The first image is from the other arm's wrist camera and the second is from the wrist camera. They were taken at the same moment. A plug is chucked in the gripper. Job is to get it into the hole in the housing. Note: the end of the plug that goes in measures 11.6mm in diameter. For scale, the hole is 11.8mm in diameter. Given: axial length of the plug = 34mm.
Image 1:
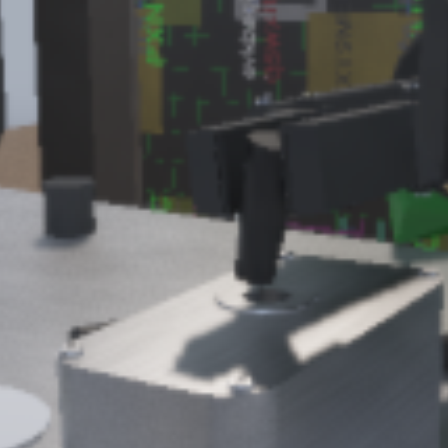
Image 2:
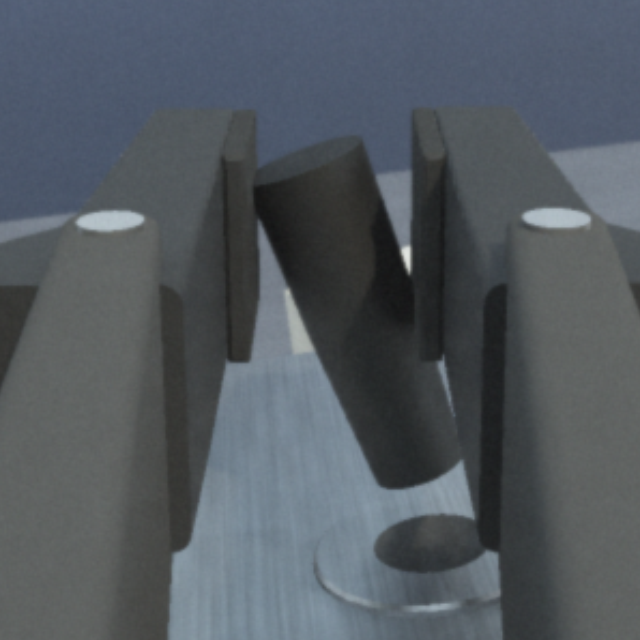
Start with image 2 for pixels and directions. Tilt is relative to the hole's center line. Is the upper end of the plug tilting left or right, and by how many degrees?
Left, 13 degrees
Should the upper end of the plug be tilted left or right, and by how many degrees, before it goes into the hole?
Right, 13 degrees
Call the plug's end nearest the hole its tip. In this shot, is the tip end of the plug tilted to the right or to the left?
It's tilted to the right.
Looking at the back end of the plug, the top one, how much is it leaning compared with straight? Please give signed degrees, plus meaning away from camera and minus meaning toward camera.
+2°
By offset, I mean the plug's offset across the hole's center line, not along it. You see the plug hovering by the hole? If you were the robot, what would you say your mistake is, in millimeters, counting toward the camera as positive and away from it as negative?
-5.2 mm
